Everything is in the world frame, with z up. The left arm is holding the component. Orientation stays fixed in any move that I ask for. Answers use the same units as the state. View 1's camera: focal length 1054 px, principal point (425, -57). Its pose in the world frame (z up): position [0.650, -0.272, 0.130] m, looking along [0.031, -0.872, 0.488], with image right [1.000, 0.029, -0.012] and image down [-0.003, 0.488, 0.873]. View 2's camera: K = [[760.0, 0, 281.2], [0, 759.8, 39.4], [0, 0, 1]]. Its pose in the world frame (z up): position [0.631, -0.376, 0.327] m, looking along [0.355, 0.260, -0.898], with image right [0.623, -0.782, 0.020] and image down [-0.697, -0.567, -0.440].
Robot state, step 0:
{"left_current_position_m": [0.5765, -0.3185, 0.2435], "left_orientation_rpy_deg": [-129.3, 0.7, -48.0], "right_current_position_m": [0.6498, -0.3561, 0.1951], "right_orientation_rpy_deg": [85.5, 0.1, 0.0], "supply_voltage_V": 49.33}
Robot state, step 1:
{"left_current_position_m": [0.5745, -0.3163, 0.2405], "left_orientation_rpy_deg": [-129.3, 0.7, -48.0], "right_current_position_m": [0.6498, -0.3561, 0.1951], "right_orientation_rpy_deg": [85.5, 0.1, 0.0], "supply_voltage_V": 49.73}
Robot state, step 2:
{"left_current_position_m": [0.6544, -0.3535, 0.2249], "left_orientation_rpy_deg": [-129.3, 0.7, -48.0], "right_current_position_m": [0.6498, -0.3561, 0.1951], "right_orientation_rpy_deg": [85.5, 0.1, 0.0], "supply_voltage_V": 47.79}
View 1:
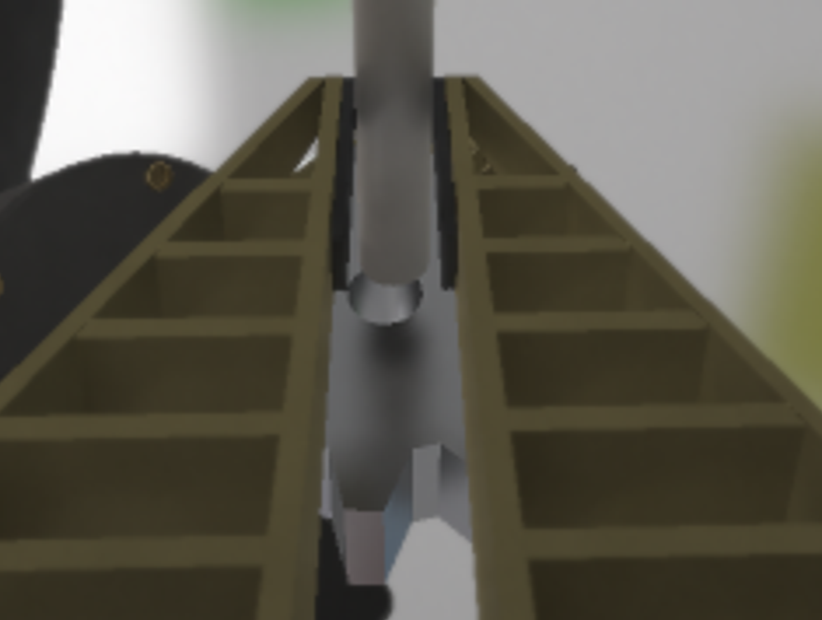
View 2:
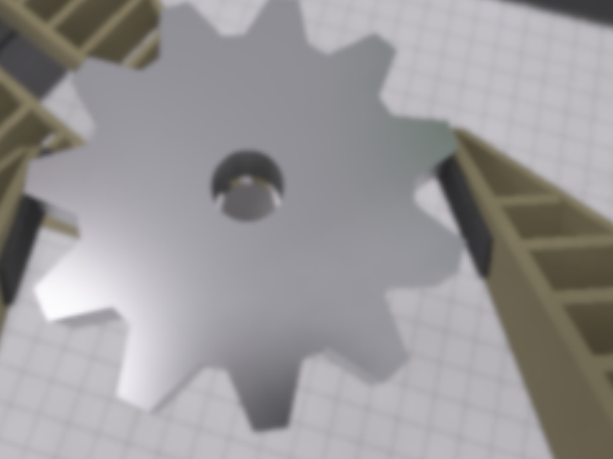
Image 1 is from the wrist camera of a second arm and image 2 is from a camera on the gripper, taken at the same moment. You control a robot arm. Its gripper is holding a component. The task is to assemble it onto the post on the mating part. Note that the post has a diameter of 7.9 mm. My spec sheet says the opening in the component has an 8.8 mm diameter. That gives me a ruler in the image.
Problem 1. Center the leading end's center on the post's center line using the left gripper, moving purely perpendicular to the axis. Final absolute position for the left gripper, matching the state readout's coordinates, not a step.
[0.6555, -0.3525, 0.2249]
